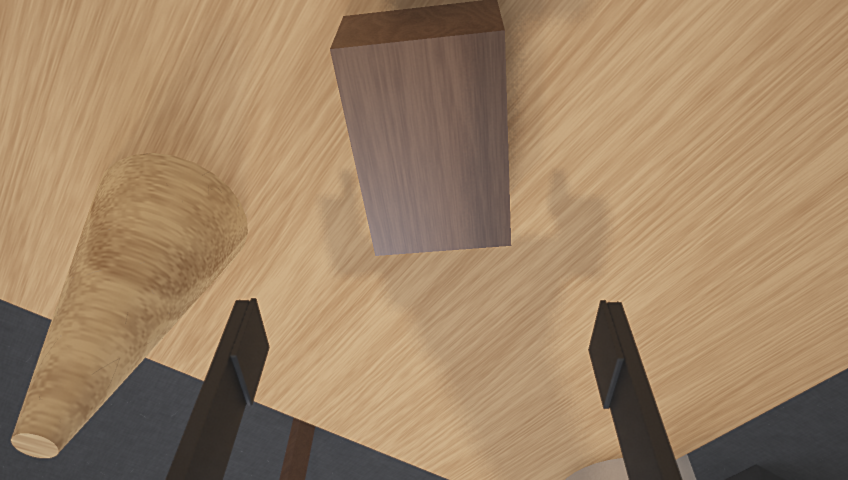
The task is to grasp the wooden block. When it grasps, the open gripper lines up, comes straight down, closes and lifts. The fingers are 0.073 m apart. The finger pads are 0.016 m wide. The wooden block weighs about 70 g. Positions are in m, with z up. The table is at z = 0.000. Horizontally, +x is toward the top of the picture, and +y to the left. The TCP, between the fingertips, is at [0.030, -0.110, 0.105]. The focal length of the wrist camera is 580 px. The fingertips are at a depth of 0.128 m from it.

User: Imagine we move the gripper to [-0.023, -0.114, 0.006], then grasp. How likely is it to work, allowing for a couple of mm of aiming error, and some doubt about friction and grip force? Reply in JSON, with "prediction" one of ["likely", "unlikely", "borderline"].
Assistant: {"prediction": "unlikely"}

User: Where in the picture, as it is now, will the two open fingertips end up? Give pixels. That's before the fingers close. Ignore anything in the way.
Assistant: [353, 236] and [529, 237]
